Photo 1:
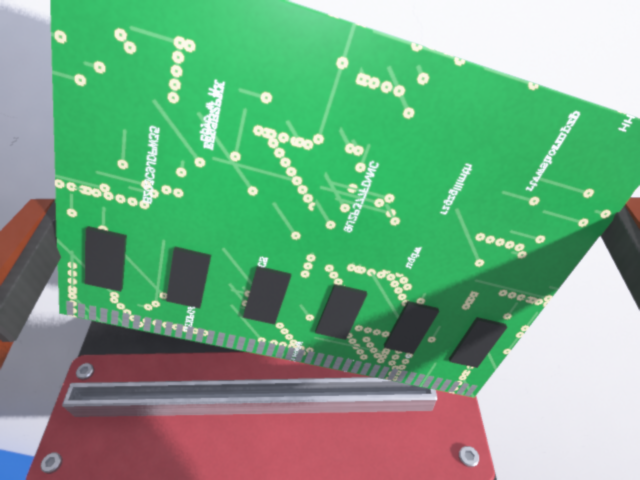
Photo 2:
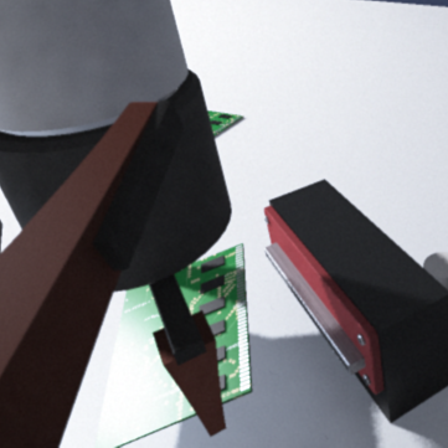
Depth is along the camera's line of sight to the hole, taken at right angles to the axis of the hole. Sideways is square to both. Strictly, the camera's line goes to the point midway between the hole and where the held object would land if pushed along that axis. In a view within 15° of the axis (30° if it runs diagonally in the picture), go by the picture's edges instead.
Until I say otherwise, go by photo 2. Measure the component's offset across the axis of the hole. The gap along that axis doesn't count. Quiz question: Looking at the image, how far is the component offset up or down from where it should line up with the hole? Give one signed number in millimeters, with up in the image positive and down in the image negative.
+9.0 mm

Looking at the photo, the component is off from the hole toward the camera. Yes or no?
No

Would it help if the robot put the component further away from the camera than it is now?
No

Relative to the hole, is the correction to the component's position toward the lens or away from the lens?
Toward the lens

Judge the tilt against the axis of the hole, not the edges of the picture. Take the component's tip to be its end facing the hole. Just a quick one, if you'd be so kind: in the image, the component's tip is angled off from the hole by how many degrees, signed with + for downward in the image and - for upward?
+3°

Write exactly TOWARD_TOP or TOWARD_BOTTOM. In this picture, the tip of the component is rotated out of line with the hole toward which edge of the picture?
TOWARD_BOTTOM

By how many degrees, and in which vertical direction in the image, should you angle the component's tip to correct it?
3° up

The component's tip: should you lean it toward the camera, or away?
away

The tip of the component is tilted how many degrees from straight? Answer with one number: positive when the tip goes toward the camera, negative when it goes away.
+23°

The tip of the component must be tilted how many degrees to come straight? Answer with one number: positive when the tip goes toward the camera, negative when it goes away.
-23°
